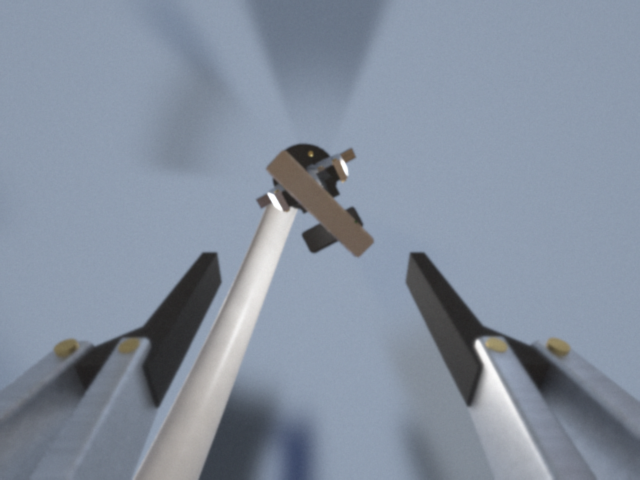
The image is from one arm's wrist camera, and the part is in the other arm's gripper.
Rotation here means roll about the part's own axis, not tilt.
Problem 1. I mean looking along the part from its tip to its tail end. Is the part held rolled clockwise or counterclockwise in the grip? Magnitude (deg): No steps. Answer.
counterclockwise, 18 deg
